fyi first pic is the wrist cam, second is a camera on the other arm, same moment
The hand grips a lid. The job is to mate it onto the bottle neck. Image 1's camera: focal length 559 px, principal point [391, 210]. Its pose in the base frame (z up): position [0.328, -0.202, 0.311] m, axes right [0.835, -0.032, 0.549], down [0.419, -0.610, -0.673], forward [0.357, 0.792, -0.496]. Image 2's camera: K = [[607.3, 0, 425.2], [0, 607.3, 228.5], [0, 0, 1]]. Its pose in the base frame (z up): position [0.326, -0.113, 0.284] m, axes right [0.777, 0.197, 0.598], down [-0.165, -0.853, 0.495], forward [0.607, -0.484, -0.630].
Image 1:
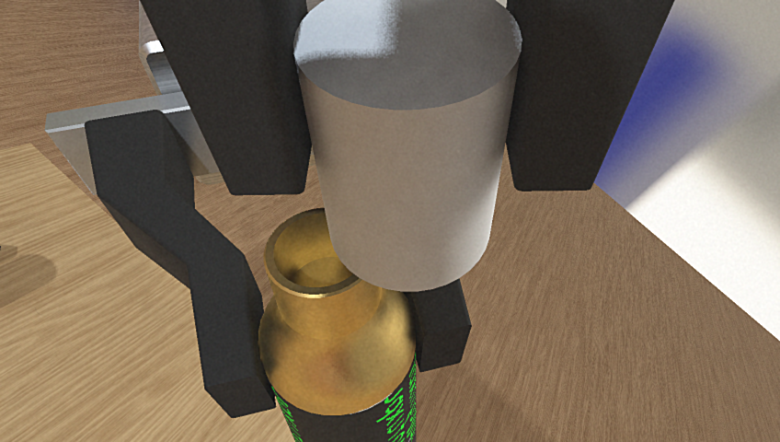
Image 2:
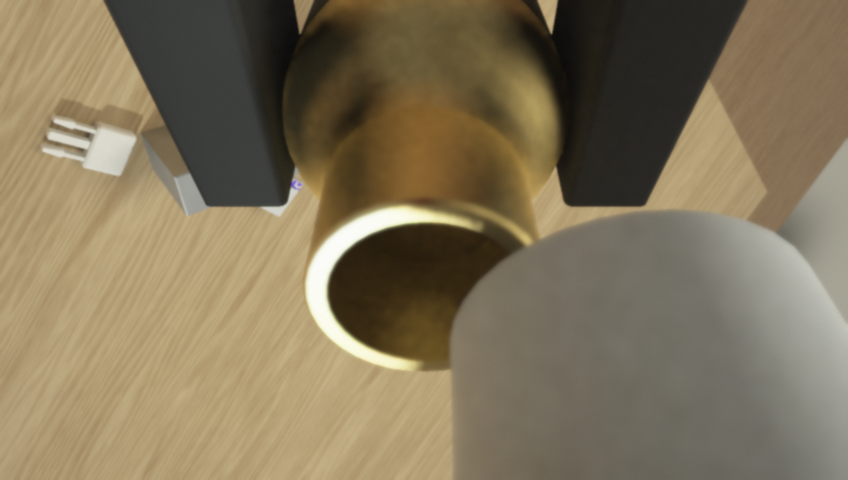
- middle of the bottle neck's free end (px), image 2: [425, 298]
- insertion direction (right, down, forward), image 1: [0.03, 0.67, 0.74]
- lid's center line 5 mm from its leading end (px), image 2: [643, 403]

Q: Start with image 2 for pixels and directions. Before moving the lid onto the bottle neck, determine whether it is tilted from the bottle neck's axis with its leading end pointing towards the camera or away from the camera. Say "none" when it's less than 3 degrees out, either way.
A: none

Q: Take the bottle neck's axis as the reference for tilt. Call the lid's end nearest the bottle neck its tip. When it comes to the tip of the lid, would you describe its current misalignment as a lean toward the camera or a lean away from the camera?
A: Toward

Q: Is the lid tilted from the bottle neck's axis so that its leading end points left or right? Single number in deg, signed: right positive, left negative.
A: +1

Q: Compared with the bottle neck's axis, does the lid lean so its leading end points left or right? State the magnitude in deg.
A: 1 degree right
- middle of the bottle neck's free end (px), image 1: [320, 248]
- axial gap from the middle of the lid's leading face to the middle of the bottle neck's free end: 2.7 mm
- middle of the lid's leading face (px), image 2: [624, 339]

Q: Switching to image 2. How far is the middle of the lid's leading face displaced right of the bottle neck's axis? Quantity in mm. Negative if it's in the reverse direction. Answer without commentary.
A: +13.1

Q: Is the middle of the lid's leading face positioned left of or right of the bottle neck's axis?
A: right
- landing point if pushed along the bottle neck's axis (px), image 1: [409, 235]
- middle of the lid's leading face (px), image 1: [409, 223]
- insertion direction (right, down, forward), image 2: [0.00, -0.64, 0.77]

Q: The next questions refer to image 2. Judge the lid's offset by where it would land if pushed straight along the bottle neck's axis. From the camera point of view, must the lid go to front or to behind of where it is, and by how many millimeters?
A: To front, 3.9 mm

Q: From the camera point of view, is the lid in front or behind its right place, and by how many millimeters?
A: Behind, 3.9 mm
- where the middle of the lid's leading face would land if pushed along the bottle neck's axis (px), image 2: [615, 309]
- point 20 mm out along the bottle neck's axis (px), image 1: [300, 148]
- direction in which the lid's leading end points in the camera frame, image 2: [0.01, -0.68, 0.74]

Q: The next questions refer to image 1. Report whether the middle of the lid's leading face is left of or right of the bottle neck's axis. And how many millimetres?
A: 13.6 mm right

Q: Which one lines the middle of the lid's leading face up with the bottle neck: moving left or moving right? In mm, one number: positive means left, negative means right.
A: +13.6

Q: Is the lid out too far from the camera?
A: Yes

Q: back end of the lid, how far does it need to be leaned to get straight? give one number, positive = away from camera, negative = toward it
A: +3°
